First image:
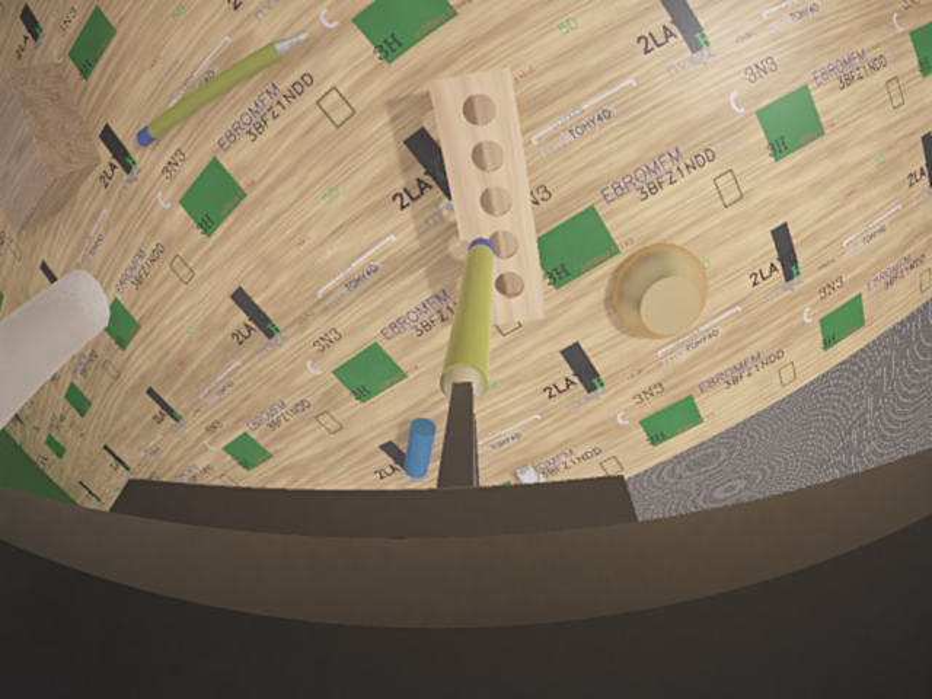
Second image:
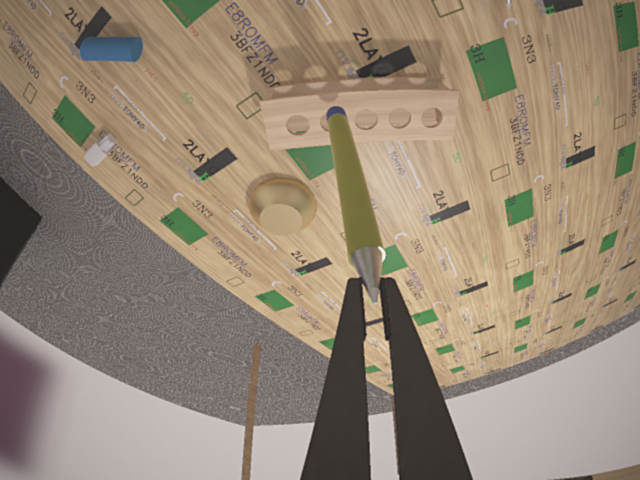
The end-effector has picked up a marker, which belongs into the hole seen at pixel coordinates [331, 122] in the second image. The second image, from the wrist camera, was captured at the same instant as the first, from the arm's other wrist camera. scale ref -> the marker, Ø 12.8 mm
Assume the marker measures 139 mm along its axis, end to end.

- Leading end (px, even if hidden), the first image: x=481, y=249

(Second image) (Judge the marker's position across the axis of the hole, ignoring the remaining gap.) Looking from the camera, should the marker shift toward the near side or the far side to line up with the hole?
Far side

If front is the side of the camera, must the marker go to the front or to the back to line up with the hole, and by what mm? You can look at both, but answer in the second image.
To the back, 10.4 mm.

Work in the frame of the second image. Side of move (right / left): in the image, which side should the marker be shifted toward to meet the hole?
Left

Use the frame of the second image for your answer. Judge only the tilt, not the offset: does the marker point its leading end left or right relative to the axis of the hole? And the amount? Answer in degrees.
Left, 2.7 degrees

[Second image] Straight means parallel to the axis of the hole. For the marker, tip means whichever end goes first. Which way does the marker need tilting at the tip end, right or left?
Right
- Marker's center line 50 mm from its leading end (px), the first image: x=476, y=285
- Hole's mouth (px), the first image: x=502, y=244
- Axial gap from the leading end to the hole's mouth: 10.9 mm
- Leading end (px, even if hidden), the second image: x=335, y=114
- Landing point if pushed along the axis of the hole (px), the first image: x=482, y=242
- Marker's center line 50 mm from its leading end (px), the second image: x=344, y=152
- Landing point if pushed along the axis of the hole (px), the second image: x=335, y=108
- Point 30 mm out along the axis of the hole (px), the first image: x=503, y=265
